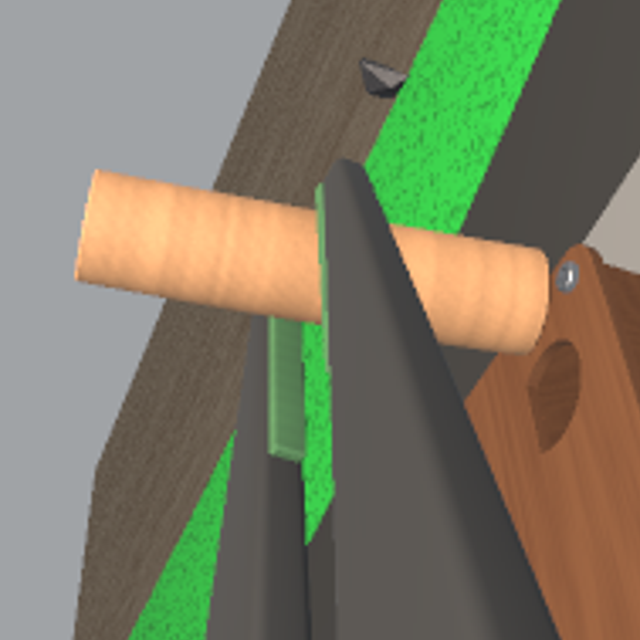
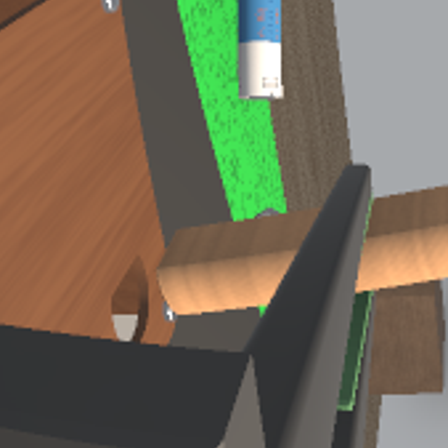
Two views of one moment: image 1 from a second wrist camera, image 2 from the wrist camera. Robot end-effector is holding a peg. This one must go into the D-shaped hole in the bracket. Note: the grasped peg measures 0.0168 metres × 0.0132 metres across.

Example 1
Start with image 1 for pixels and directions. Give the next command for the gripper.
Swing the peg's rear end 7 degrees toward the top of the picture and 6 degrees to the near side, pivoting on its tip. Shift the peg 13 mm toward the bottom of the picture and 10 mm to the near side. Then guide it straight in.
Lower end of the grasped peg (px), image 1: x=530, y=303
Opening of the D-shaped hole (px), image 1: x=549, y=396
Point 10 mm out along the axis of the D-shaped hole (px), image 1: x=489, y=380
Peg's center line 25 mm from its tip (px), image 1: x=372, y=277
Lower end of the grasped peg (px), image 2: x=173, y=270
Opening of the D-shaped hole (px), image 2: x=131, y=299
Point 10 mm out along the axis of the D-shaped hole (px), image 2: x=185, y=301
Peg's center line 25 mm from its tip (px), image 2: x=301, y=252
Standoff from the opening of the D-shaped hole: 2 mm
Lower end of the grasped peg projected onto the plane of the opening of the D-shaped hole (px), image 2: x=161, y=269
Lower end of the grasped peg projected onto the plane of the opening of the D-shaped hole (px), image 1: x=544, y=307
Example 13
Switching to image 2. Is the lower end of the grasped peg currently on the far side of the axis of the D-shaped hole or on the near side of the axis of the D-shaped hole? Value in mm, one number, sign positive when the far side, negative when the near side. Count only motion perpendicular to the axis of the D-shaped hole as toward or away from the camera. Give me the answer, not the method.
+15
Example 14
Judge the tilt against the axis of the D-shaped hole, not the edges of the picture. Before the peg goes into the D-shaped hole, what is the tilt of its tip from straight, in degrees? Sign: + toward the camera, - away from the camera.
-5°
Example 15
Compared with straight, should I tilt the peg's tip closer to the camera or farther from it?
Closer to the camera.
